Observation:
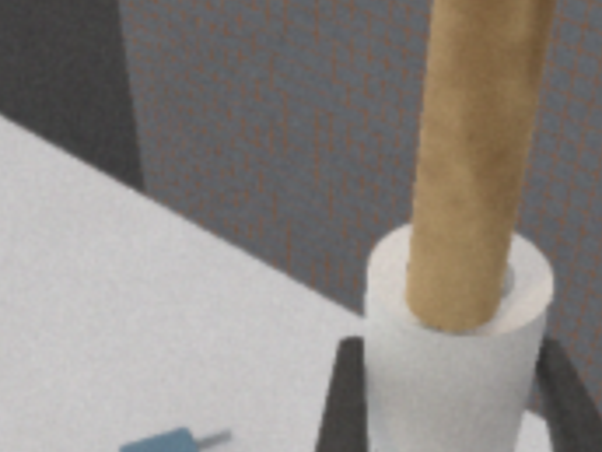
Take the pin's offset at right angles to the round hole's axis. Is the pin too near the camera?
Yes
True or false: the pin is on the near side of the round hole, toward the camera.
True
